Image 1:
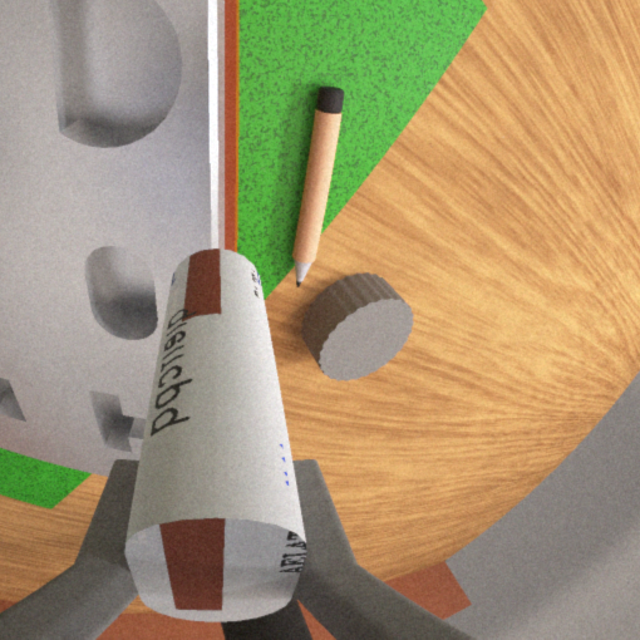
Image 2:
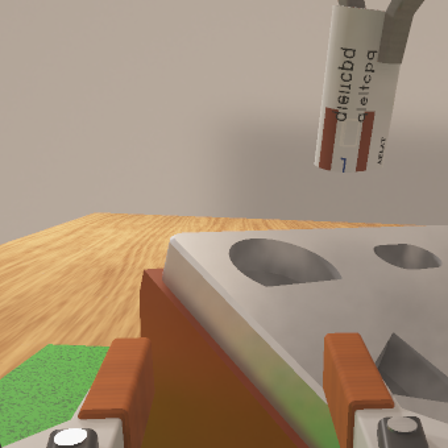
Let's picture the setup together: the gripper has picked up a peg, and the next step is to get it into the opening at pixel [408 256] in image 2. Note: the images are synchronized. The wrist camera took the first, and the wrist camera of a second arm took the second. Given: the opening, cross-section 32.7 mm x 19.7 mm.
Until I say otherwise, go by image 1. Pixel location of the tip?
(215, 317)

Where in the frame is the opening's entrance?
(121, 296)

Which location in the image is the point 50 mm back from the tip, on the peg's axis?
(215, 550)

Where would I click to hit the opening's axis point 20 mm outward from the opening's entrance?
(96, 345)

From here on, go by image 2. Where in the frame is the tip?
(349, 165)

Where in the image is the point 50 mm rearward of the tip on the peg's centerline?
(369, 23)

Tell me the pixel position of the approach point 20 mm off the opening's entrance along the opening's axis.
(427, 209)

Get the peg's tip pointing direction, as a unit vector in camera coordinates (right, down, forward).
[-0.10, 0.89, 0.45]

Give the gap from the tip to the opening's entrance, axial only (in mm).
25.0 mm

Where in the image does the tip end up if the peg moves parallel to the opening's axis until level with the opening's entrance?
(329, 223)

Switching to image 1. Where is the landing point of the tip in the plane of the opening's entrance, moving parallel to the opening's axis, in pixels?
(229, 250)

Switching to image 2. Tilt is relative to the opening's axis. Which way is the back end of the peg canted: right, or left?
It's canted left.

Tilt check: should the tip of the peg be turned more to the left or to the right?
left

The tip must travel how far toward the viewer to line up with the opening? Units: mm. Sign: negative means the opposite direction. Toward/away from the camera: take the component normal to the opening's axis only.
5.0

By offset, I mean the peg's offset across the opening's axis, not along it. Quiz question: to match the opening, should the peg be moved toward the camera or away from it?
Toward it
